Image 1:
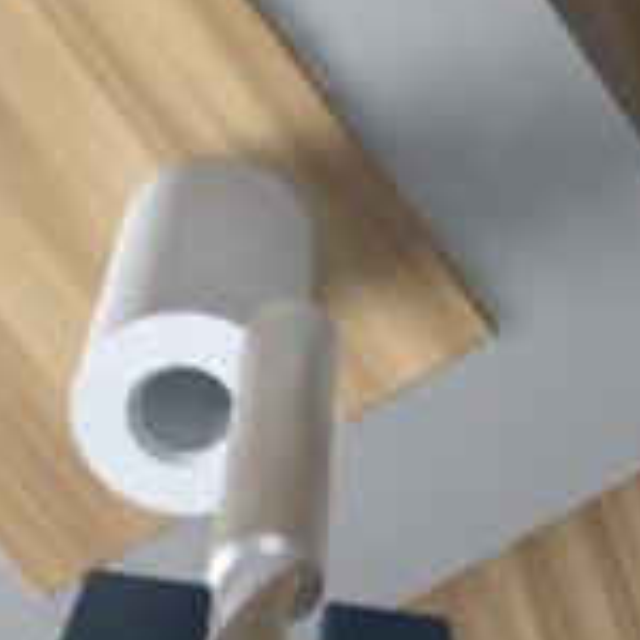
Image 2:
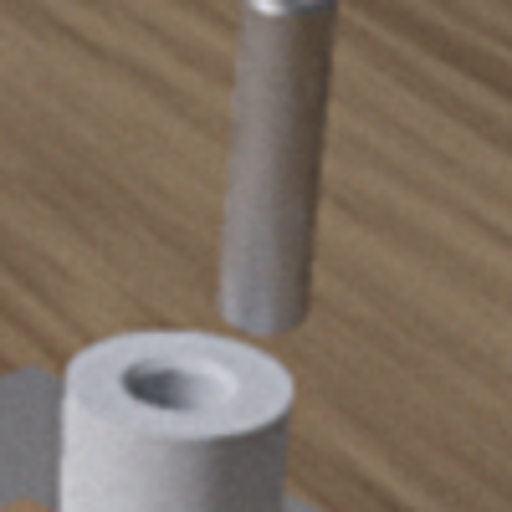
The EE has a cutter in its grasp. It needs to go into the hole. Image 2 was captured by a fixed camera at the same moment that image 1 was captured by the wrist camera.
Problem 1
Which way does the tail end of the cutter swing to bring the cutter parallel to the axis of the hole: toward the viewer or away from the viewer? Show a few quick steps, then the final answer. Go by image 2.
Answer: If it were straight, the cutter would be seen about 64° from end-on
It's seen about 60° from end-on
Its tail end leans 64 - 60 = 4° toward the viewer, so its leading end points away from the viewer
Final answer: away
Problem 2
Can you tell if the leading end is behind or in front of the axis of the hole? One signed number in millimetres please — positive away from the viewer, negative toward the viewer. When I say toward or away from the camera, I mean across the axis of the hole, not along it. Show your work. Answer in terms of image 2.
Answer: Image 2: leading end at (262,317), hole at (179,383)
Image 1: leading end at (291,336), hole at (185,415)
Let g be the gap along the axis, d the offset away from image 2's camera, and s the offset to the right in image 2
s ≈ 6.6 mm
In image 2 it looks 6.1 mm out along the axis: 0.89 g + 0.46 d - 0.01 s = 6.1
In image 1 it looks -7.6 mm out along the axis: 0.52 g - 0.85 d + 0.05 s = -7.6
Solving: g = 1.6 mm, d = 10.3 mm
Final answer: +10.3
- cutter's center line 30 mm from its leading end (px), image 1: (265,582)
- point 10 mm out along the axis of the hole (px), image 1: (172,482)
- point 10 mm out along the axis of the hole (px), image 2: (186,274)
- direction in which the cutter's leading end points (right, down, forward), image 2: [-0.06, 0.81, 0.59]
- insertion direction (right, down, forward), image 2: [-0.05, 0.85, 0.53]
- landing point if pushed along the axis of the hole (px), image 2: (261,333)
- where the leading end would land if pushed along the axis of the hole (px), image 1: (292,326)
